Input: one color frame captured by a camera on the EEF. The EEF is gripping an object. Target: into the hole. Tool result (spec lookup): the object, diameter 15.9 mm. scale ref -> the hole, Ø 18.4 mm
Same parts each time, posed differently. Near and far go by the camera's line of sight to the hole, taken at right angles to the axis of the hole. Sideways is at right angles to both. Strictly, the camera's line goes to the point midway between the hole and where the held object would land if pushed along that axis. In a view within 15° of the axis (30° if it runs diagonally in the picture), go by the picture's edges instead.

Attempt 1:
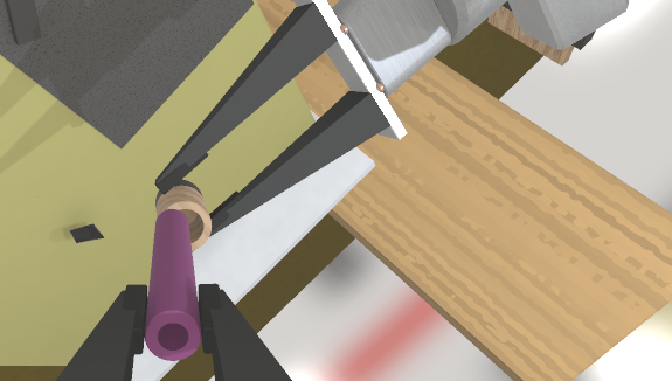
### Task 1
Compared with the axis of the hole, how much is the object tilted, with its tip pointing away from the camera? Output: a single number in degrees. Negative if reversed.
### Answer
5.4
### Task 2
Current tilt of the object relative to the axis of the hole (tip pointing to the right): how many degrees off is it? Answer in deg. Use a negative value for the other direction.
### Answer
2.4

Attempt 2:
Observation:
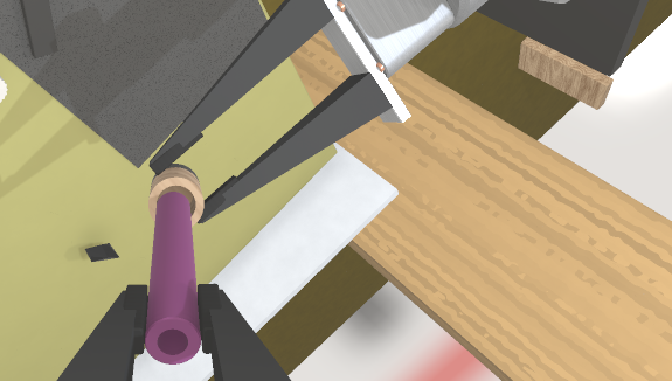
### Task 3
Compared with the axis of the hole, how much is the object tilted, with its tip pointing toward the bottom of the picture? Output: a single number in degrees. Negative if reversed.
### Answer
-5.3
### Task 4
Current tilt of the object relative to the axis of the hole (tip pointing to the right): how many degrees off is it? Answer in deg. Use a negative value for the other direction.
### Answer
0.4

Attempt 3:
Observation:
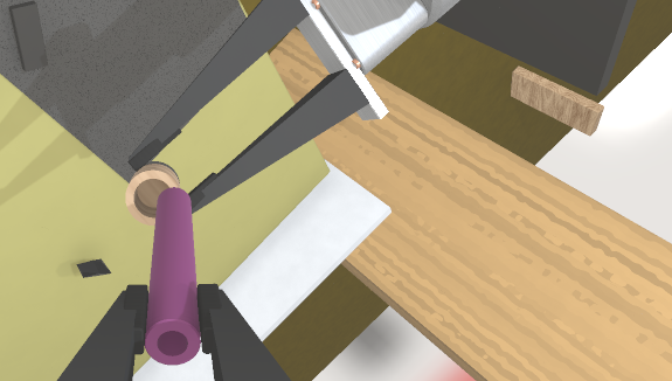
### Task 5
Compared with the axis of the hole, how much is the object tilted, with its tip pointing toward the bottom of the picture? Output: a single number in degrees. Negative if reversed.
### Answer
-9.7
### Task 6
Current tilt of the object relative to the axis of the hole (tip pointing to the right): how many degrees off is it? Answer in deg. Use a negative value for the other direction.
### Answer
0.6

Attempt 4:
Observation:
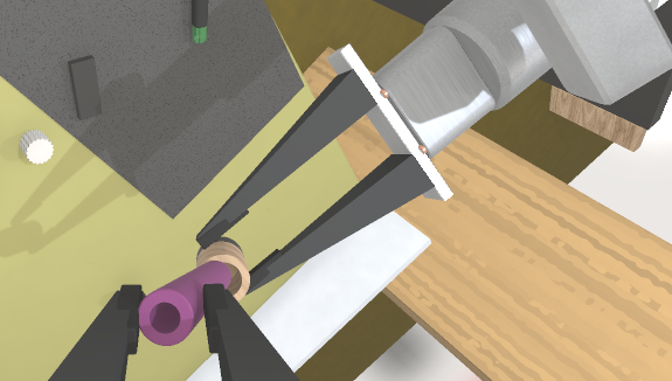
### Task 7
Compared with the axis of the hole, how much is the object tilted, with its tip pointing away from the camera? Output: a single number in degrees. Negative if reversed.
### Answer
13.1
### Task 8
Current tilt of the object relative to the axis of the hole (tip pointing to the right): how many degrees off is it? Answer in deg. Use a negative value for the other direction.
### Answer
7.2

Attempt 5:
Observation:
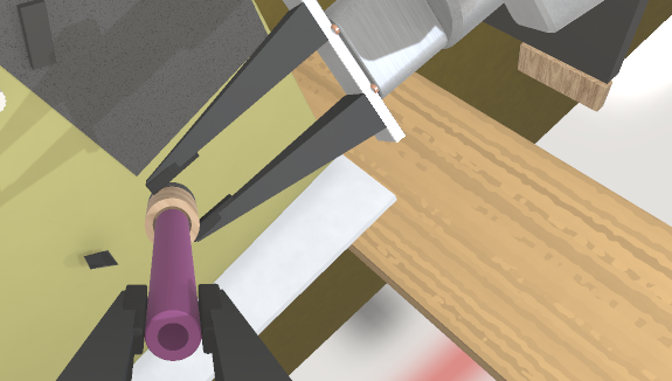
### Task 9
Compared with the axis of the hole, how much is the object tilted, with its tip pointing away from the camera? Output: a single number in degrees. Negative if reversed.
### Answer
0.0
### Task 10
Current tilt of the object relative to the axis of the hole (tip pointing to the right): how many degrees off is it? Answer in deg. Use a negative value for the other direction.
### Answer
0.0

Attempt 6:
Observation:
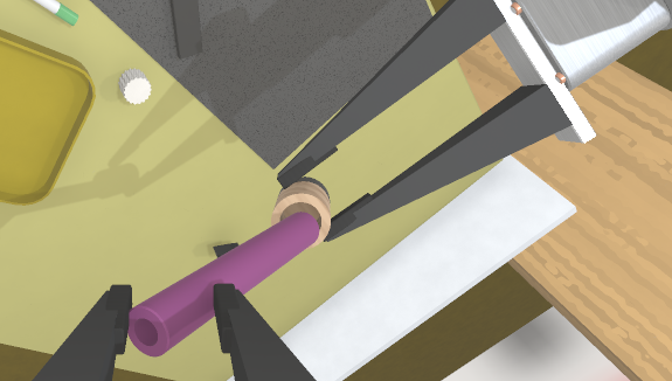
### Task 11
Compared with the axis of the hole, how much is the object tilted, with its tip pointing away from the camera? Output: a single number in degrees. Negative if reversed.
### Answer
-2.1
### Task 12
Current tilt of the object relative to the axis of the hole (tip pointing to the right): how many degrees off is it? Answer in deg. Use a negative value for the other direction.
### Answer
20.8

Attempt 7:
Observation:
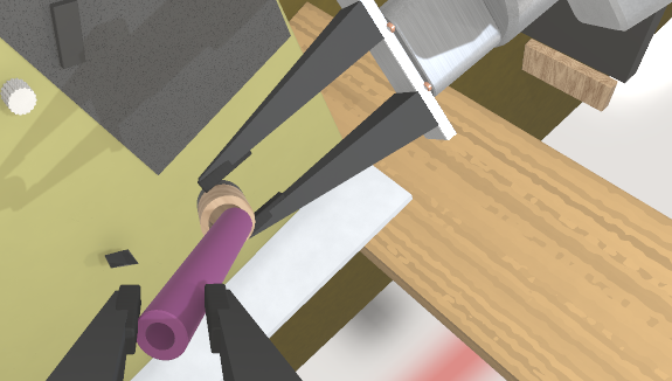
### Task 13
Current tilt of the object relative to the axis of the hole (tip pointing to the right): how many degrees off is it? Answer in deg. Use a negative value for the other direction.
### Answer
16.4

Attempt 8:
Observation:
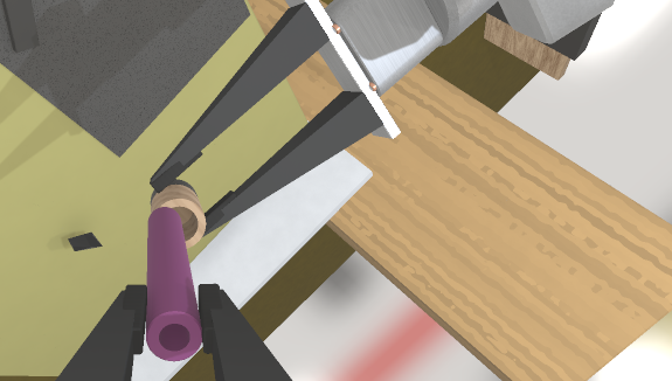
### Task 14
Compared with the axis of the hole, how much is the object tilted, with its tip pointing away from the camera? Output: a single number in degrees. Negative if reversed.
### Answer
2.8
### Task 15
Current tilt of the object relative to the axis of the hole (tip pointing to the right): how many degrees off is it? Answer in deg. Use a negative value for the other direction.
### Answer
0.9
